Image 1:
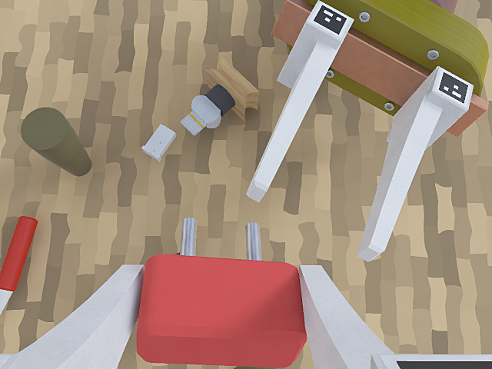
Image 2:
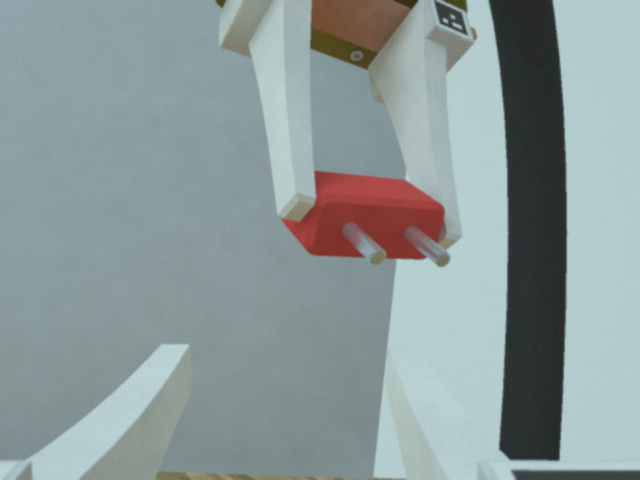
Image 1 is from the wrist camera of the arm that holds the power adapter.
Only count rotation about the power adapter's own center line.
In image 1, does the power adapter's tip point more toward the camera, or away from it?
away

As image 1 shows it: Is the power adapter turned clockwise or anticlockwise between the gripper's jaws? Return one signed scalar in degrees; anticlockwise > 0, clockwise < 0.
-9
